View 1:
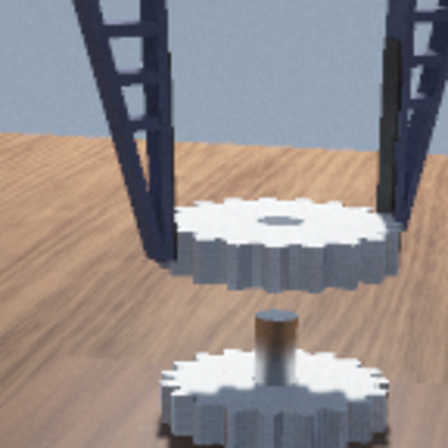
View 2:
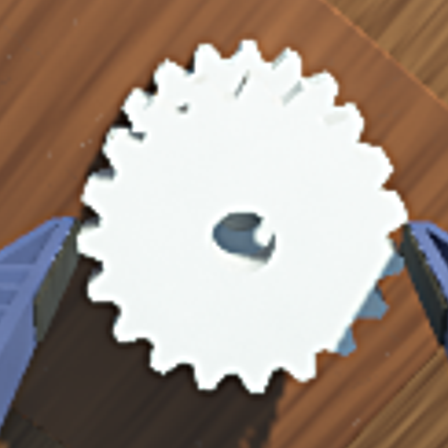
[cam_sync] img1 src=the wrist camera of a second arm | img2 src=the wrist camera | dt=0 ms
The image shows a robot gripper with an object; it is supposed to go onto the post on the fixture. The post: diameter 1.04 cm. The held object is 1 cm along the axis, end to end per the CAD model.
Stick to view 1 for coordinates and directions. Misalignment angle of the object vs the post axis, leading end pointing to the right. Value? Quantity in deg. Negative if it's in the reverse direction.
+0.1
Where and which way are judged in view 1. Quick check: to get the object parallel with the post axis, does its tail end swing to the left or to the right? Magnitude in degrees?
Right, 0.1°
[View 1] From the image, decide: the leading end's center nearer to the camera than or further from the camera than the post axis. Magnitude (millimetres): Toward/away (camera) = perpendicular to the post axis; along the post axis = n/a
Nearer, 0.4 mm
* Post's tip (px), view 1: [276, 315]
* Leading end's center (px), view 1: [279, 264]
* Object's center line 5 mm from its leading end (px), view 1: [279, 242]
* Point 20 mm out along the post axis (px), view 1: [279, 227]
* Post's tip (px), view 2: [240, 205]
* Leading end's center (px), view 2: [241, 226]
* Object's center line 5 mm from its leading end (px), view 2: [242, 234]
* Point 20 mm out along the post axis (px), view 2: [242, 236]
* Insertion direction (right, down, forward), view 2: [-0.02, -0.27, 0.96]
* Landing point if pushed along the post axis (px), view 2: [240, 207]
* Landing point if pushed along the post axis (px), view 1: [277, 315]
